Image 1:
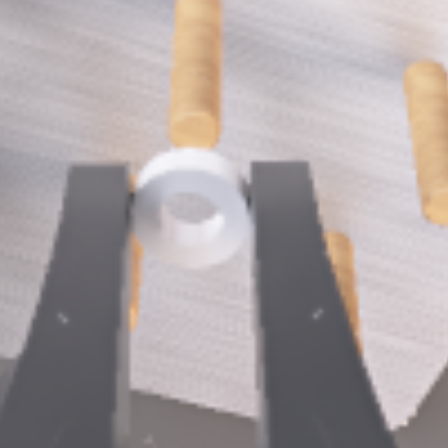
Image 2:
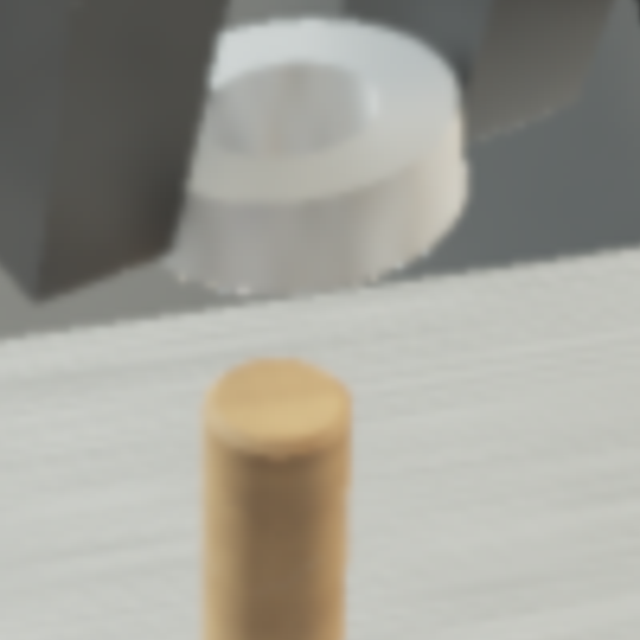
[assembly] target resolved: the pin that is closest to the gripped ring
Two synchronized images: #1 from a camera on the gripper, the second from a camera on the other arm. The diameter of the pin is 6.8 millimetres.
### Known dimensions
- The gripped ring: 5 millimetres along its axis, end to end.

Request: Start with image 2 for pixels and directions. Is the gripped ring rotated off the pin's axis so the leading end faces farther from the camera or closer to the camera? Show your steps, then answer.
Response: If it were straight, the gripped ring would be seen about 53° from end-on
It's seen about 58° from end-on
Its rear end leans 58 - 53 = 5° farther from the camera, so its leading end points closer to the camera
So: Closer
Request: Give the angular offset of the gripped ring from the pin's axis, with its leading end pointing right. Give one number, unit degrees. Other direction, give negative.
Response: 6
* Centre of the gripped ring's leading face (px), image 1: (192, 198)
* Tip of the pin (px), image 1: (193, 135)
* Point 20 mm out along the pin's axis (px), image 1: (189, 240)
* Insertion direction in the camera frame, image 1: [0.00, -0.69, 0.73]
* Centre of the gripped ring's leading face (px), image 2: (298, 205)
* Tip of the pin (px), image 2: (278, 398)
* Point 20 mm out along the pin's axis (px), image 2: (288, 14)
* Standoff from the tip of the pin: 11.1 mm
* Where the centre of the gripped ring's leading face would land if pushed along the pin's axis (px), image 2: (292, 410)
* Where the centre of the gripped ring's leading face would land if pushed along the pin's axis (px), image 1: (194, 141)
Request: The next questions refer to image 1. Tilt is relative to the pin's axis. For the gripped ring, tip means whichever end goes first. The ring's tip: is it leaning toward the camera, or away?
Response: away
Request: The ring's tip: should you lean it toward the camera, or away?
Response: toward
